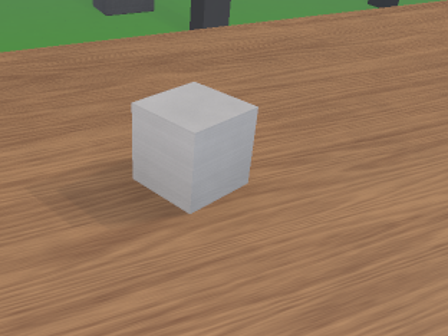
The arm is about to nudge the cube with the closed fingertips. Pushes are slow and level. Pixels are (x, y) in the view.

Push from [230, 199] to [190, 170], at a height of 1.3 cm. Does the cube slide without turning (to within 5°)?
No.
